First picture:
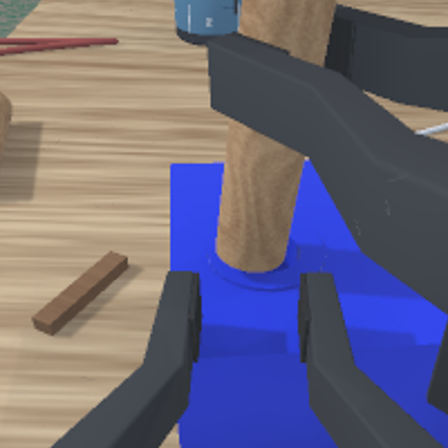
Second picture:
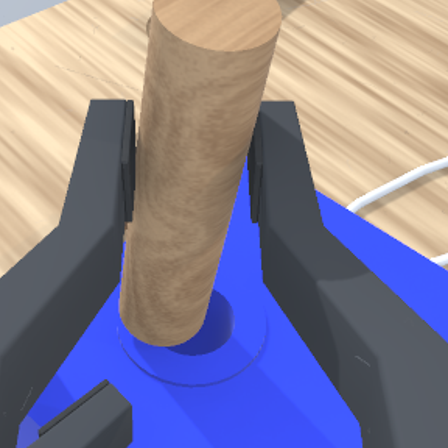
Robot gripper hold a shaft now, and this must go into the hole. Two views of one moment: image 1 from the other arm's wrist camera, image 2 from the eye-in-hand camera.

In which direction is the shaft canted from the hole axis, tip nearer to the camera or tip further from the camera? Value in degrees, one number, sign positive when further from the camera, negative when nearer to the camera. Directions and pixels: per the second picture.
4
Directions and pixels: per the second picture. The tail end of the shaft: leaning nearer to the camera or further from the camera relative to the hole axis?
Nearer
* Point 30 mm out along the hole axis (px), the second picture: (199, 227)
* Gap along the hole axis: 4 mm
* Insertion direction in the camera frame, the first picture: [-0.03, 0.74, 0.67]
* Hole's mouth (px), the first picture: (266, 250)
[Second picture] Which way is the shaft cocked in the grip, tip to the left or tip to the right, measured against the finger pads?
Left
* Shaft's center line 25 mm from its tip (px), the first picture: (263, 168)
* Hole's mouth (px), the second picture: (191, 318)
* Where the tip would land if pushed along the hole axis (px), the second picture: (162, 317)
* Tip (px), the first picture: (250, 250)
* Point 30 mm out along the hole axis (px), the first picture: (270, 153)
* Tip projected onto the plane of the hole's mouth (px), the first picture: (250, 260)
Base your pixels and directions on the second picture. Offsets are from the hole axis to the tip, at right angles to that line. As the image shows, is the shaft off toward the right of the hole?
No
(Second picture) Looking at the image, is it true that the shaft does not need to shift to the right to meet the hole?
No
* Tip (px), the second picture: (162, 307)
